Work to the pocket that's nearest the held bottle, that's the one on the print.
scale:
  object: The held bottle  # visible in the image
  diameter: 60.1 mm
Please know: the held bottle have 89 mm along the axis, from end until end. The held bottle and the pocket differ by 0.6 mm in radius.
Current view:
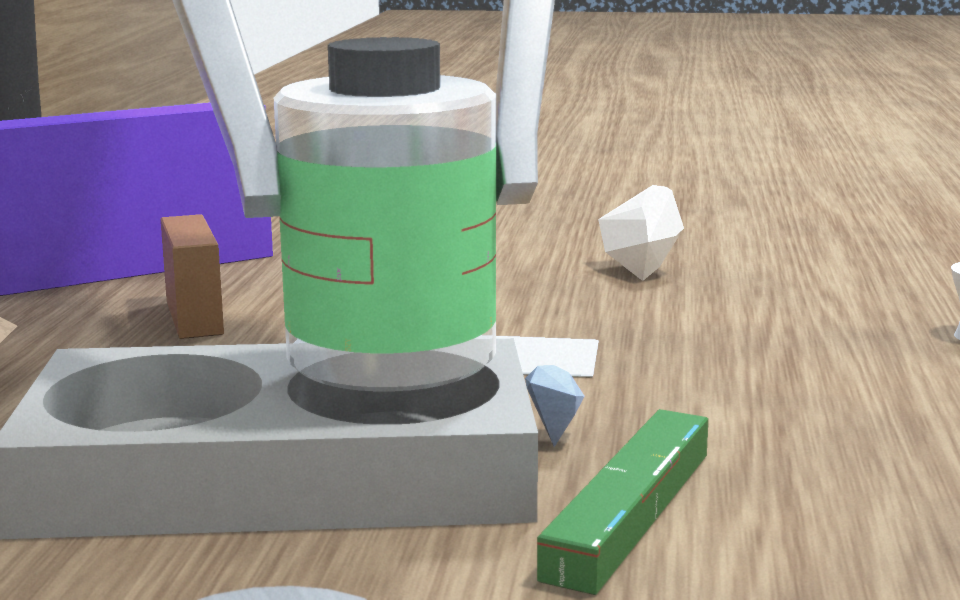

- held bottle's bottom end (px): (391, 356)
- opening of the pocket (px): (393, 383)
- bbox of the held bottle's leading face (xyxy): [294, 325, 488, 391]
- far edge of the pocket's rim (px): (392, 348)
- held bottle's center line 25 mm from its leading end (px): (389, 272)
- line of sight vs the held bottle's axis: 70°
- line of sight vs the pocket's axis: 69°
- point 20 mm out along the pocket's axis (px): (392, 318)
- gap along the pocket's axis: 8.5 mm
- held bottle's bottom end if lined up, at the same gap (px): (393, 356)
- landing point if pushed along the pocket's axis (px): (392, 383)
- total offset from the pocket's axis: 0.5 mm
